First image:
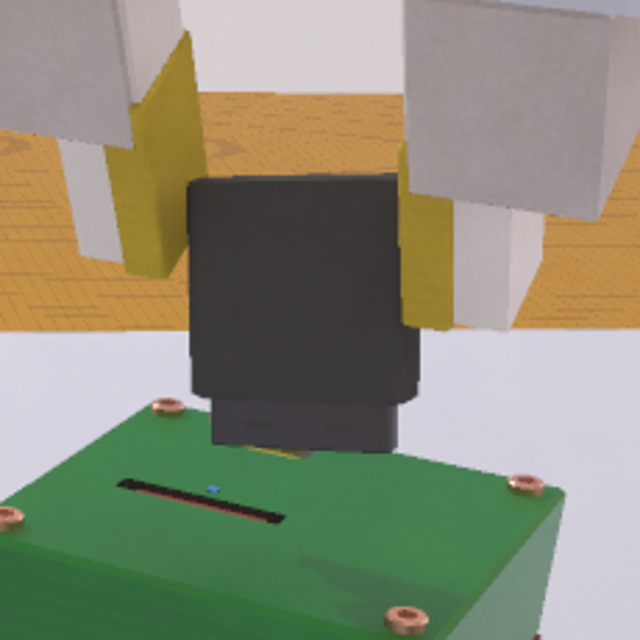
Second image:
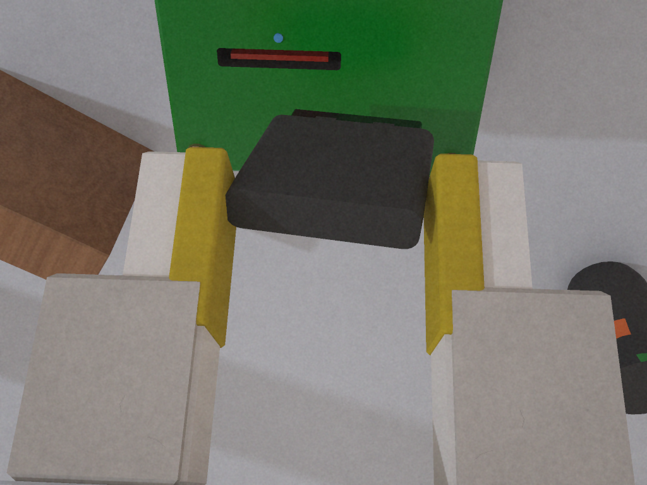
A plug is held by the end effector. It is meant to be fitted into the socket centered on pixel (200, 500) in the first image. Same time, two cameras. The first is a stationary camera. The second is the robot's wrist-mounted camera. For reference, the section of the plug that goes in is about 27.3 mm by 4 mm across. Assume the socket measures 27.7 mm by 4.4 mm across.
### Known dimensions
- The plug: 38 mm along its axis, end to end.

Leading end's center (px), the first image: (302, 446)
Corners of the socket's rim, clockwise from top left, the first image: (114, 485), (125, 477), (288, 515), (278, 525)
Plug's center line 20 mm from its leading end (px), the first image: (302, 308)
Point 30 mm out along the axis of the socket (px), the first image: (219, 312)
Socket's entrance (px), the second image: (279, 59)
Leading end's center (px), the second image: (356, 123)
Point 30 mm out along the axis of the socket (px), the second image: (263, 126)
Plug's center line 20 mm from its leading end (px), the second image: (339, 167)
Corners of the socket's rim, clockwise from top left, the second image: (216, 47), (341, 51), (340, 70), (218, 66)
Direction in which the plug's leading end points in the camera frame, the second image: [0.20, -0.56, 0.80]
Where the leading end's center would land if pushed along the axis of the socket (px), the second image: (356, 90)
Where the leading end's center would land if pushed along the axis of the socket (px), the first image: (290, 541)

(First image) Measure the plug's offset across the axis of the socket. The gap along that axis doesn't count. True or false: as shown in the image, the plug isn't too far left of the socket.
True

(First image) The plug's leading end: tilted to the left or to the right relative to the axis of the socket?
Right

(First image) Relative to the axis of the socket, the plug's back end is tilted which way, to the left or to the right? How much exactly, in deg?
Left, 7°

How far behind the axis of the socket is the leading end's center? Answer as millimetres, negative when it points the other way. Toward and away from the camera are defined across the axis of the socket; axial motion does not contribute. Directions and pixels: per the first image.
-12.6

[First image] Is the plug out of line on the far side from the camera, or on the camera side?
On the camera side, 12.6 mm.

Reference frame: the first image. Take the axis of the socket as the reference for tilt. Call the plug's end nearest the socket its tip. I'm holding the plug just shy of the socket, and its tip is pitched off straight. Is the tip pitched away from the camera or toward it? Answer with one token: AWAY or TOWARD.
TOWARD

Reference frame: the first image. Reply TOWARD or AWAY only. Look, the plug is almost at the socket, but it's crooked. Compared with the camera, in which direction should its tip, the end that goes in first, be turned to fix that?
AWAY

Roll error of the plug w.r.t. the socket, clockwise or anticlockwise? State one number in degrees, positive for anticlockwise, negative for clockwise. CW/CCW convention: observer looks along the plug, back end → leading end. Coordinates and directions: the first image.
1

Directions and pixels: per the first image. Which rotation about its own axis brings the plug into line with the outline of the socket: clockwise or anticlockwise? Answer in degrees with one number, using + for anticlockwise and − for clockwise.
-1
